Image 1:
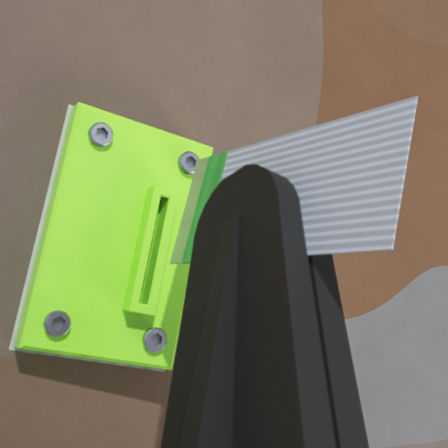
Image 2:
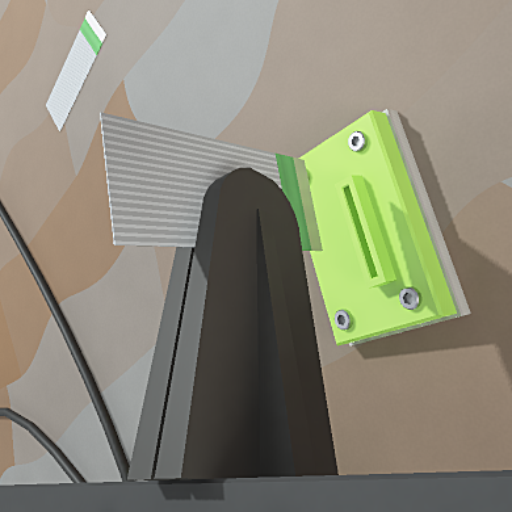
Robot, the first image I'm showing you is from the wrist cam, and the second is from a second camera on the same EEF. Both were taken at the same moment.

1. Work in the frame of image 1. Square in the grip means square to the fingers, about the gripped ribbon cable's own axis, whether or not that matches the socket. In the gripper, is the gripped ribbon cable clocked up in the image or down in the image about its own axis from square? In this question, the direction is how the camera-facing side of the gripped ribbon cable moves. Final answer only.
Up
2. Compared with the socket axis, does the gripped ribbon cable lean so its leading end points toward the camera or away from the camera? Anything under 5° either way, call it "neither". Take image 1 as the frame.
Toward
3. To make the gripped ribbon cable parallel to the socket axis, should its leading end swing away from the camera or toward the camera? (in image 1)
Away
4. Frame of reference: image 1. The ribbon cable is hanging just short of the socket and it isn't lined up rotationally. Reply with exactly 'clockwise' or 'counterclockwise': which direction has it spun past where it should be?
clockwise
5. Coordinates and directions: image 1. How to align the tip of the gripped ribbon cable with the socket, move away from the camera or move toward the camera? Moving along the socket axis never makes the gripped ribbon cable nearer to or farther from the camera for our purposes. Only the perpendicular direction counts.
Toward
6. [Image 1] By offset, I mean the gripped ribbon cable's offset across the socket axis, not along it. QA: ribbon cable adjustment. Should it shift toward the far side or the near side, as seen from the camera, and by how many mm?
Near side, 2.5 mm
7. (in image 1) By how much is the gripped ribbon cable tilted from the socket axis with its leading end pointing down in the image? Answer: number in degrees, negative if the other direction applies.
-3
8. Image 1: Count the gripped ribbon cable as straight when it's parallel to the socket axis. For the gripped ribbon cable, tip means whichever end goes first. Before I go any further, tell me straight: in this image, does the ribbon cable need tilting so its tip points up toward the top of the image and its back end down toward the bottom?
No
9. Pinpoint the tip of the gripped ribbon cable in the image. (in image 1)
(184, 210)
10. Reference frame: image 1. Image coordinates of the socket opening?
(154, 249)
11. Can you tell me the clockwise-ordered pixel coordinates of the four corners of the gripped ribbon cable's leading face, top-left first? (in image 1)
(196, 162), (198, 162), (172, 261), (170, 261)
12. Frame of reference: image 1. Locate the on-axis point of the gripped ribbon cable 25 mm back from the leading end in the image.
(270, 195)
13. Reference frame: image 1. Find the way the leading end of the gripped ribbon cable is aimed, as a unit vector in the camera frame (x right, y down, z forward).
[-0.62, 0.09, 0.78]
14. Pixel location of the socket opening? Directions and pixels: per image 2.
(359, 230)
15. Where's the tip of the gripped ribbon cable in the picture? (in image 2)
(312, 204)
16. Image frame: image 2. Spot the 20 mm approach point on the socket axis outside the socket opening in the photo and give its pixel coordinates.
(297, 232)
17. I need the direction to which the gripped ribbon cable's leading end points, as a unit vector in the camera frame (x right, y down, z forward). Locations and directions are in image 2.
[0.67, 0.07, 0.74]
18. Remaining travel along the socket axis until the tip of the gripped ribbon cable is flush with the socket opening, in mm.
12.6 mm
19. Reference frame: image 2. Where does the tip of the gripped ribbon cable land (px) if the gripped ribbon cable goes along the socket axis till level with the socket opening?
(349, 205)
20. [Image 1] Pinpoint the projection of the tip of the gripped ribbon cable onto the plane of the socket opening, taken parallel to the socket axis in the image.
(159, 218)
